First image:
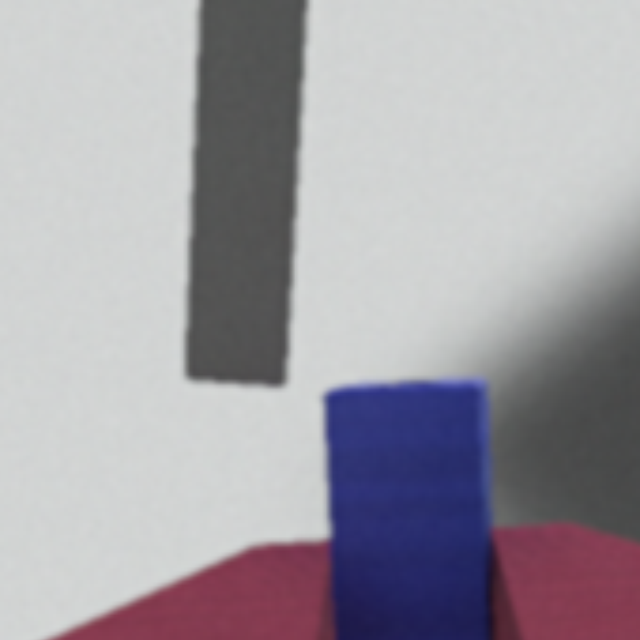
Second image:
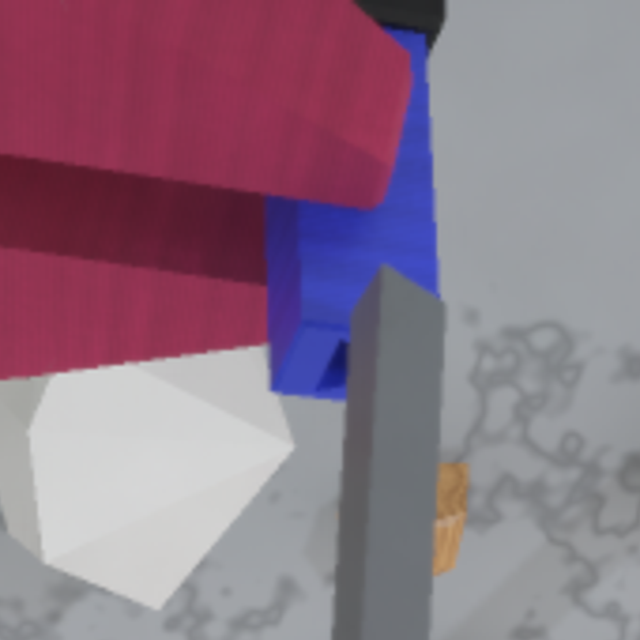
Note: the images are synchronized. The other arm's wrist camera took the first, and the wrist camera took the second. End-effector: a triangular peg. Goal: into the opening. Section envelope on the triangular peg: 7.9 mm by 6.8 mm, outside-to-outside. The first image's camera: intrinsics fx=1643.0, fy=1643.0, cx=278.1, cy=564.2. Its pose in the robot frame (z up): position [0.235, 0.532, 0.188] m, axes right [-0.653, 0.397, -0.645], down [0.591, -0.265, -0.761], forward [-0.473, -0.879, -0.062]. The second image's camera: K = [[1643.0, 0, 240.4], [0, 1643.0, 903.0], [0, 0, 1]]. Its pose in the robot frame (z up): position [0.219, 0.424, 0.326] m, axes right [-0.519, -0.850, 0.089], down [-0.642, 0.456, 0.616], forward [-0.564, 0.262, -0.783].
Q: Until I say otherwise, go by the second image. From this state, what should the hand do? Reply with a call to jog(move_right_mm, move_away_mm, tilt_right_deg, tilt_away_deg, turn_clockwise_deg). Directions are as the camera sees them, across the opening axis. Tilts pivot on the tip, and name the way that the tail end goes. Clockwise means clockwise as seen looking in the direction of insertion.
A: jog(-3.6, 12.0, 5, -5, -1)
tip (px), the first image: [241, 382]
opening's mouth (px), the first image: [408, 382]
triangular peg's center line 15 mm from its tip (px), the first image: [251, 178]
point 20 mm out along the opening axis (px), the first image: [397, 106]
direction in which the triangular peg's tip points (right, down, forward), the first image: [-0.05, 0.98, 0.21]
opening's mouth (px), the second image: [353, 369]
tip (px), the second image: [393, 288]
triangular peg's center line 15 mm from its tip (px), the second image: [383, 465]
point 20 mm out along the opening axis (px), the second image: [361, 578]
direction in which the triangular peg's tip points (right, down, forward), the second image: [0.07, -0.99, 0.15]
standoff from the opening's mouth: 0.0006 m
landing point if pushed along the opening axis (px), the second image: [393, 281]
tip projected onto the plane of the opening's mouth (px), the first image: [242, 390]
